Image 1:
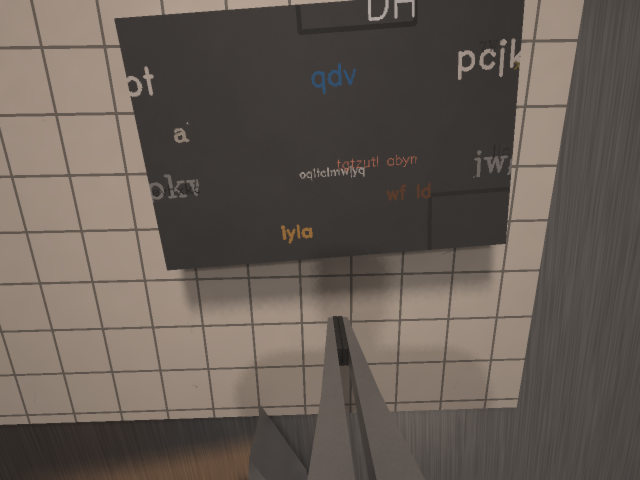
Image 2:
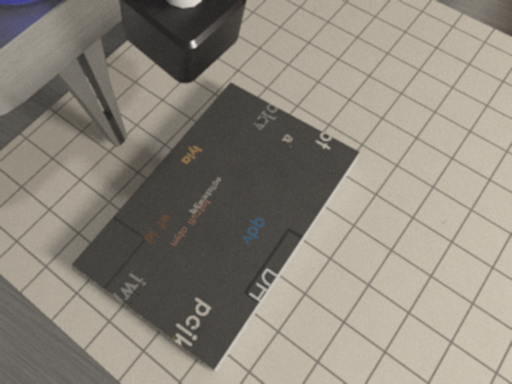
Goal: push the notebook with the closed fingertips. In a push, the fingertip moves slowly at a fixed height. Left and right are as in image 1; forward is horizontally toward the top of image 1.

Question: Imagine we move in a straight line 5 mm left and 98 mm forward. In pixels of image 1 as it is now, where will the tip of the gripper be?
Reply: (327, 109)

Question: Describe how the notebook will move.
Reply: It slides along with almost no turn.
